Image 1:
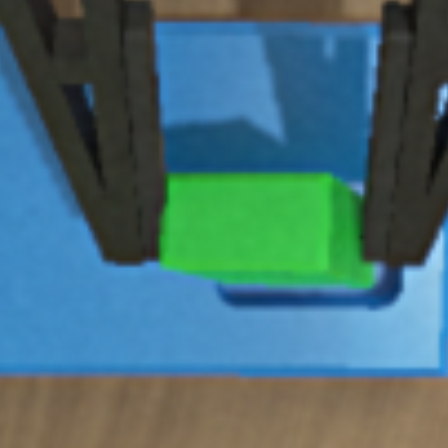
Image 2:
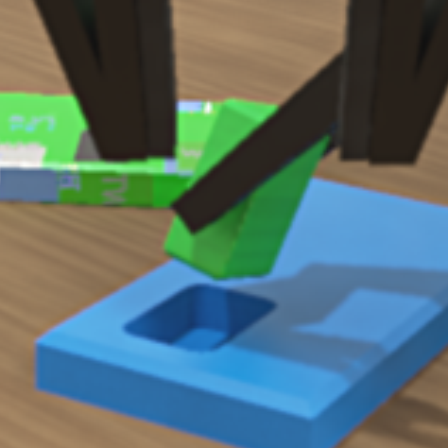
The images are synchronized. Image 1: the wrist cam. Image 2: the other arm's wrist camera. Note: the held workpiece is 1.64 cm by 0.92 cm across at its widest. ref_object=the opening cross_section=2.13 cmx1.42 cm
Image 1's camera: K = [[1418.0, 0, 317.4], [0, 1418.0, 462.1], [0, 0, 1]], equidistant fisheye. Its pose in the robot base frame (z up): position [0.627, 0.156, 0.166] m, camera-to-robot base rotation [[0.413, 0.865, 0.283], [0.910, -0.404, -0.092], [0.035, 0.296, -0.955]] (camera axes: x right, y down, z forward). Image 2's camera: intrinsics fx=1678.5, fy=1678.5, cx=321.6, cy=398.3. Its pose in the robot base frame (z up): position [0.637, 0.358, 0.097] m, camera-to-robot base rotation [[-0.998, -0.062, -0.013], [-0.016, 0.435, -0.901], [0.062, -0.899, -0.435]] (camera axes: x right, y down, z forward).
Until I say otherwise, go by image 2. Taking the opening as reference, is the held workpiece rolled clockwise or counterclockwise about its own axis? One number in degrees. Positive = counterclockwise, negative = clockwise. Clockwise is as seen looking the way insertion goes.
0
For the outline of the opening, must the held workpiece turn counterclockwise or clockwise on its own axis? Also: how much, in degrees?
0°
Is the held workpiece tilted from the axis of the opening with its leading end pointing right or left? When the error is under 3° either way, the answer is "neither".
left
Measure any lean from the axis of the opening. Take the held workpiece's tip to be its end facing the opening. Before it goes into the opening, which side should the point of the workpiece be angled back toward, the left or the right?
It should be angled back toward the right.
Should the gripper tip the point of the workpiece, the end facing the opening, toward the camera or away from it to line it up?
Away from it
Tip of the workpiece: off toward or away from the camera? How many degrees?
Toward, 8°
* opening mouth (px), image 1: (309, 246)
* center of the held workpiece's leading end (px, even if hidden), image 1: (302, 243)
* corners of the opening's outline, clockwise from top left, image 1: (214, 183), (406, 185), (403, 309), (214, 307)
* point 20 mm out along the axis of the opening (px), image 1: (315, 276)
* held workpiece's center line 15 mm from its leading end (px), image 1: (262, 228)
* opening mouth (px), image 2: (201, 316)
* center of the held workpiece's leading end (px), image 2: (216, 266)
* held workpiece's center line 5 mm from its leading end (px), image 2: (230, 232)
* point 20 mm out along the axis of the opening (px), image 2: (206, 173)
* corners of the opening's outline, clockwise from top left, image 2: (113, 330), (195, 280), (284, 302), (207, 356)
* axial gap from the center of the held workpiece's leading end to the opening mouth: 7.1 mm
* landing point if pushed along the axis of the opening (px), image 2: (214, 316)
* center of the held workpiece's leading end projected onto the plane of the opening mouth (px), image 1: (300, 234)
